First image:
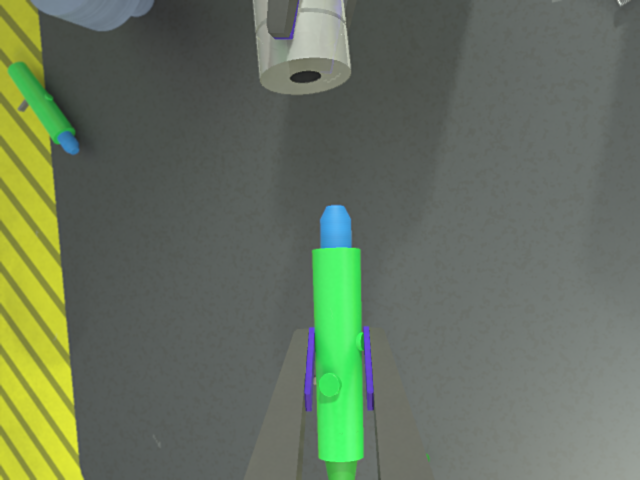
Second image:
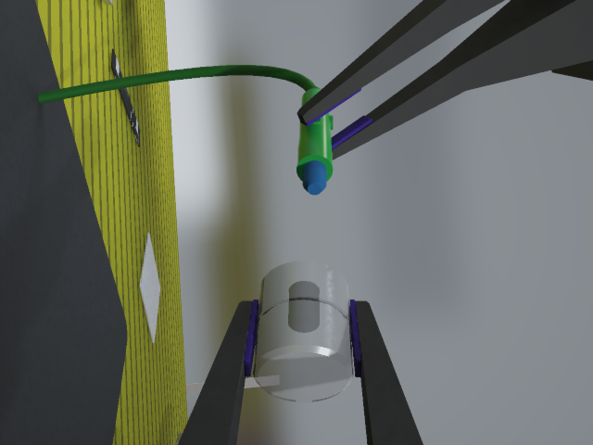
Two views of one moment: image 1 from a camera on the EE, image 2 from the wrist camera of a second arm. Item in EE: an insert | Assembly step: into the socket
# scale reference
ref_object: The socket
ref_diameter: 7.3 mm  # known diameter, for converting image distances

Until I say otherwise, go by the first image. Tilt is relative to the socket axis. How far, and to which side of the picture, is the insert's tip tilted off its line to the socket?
4° to the right
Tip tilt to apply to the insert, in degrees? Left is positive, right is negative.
+4°
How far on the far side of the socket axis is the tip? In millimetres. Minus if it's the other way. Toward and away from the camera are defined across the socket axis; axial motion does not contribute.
-4.3
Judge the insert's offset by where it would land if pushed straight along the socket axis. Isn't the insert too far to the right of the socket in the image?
Yes
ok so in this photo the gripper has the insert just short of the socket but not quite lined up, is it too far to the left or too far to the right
too far to the right
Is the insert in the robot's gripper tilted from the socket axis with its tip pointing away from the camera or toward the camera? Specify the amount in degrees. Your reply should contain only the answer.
Toward, 1°
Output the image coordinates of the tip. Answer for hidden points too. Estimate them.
(335,206)
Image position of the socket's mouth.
(305,77)
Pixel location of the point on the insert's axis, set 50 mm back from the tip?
(340,441)
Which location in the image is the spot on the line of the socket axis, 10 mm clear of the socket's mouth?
(309,118)
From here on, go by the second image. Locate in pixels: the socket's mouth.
(304,291)
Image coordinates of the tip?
(314,189)
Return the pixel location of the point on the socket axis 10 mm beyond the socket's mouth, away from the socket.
(304,260)
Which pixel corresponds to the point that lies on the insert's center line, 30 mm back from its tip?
(314,134)
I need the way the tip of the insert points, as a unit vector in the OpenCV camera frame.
[-0.03, 0.62, -0.78]
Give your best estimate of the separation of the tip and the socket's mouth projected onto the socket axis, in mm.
32.1 mm
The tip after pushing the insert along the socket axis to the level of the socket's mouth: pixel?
(315,277)
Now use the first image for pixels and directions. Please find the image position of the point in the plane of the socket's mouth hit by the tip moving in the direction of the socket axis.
(321,68)
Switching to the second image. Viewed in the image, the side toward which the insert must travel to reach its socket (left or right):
Left
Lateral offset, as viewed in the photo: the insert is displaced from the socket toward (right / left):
Right
